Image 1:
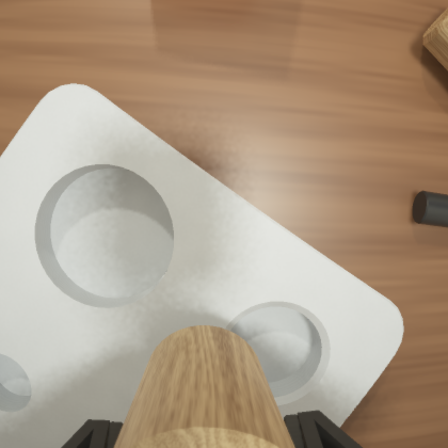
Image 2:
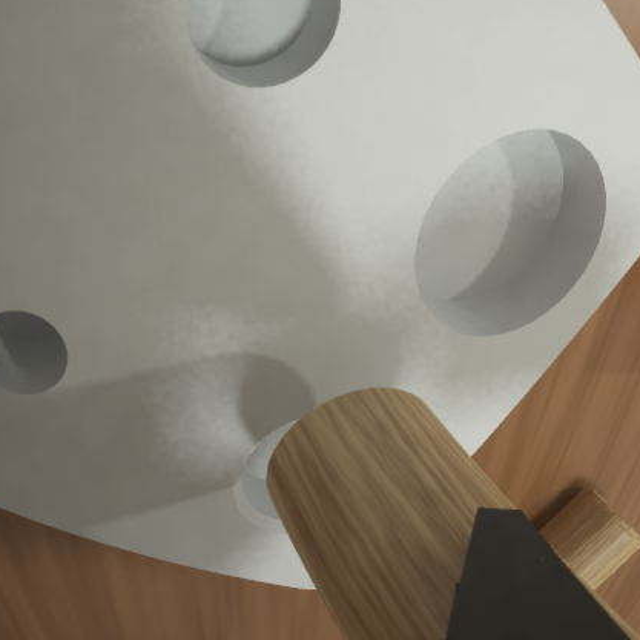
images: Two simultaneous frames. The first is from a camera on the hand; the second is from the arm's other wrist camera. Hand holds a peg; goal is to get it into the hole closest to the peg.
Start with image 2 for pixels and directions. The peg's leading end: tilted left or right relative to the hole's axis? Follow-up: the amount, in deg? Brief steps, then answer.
Leading end at (349, 452)
20 mm back along its center line: (412, 548)
If it were straight, that would be at (407, 549)
The difference has a component of 5.4 px right
At about 7.38 px/mm, that's 5.4 / 7.38 = 0.7 mm
Its rear end leans asin(0.7 / 20) = 2° that way, so its leading end points left
So: left, 2 degrees
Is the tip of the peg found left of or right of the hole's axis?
right
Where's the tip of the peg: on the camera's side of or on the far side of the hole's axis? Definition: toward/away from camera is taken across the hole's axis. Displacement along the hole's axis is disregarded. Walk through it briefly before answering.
Image 2: leading end at (349, 452), hole at (317, 478)
Image 1: leading end at (204, 376), hole at (274, 355)
Let g be the gap along the axis, d the offset away from image 2's camera, and s the offset to the right in image 2
s ≈ 6.8 mm
In image 2 it looks -1.6 mm out along the axis: 0.77 g + 0.64 d - 0.02 s = -1.6
In image 1 it looks -17.9 mm across the axis (right is positive): 1.0 d + 0.05 s = -17.9
Solving: g = 13.3 mm, d = -18.2 mm
So: camera's side
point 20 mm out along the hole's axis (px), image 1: (287, 383)
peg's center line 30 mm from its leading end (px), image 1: (204, 430)
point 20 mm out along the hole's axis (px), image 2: (360, 559)
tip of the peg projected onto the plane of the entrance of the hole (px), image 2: (319, 399)
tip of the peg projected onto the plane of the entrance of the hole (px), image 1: (204, 358)
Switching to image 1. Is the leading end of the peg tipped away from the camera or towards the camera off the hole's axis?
away
